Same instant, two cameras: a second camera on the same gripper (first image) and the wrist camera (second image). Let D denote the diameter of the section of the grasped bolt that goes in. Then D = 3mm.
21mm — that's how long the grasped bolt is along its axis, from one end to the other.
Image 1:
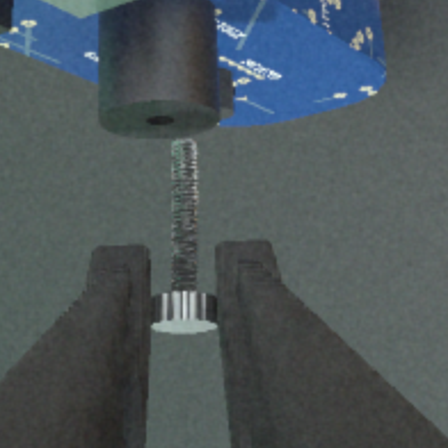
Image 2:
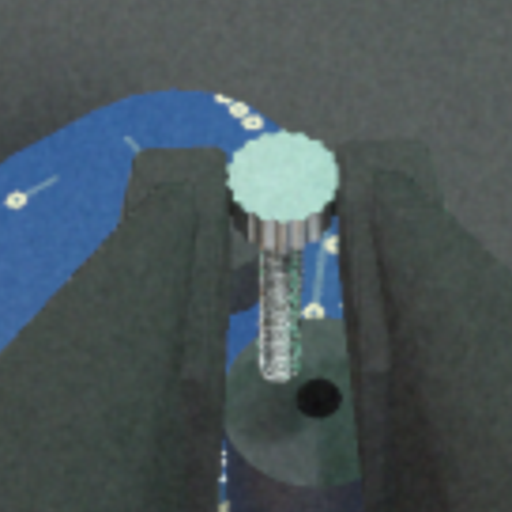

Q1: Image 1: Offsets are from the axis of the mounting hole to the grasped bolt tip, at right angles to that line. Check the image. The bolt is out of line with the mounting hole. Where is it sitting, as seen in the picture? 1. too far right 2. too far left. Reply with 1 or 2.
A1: 1

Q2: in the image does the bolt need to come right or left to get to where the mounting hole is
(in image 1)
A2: left

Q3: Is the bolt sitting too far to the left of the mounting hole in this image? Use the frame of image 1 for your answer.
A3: No

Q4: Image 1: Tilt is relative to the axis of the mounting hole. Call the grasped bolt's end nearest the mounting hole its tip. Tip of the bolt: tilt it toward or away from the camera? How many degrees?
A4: Toward, 3.4°

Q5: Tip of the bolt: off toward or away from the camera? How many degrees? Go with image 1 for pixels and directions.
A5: Away, 3.4°

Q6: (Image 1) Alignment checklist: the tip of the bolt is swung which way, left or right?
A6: right

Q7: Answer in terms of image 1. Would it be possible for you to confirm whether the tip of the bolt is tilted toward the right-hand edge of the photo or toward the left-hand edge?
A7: It is tilted toward the right-hand edge.

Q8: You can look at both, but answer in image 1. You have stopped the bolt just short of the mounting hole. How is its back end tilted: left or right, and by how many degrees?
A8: Left, 1.9°

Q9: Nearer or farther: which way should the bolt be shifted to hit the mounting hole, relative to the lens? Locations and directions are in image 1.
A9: Nearer

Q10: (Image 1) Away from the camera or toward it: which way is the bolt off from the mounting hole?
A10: away
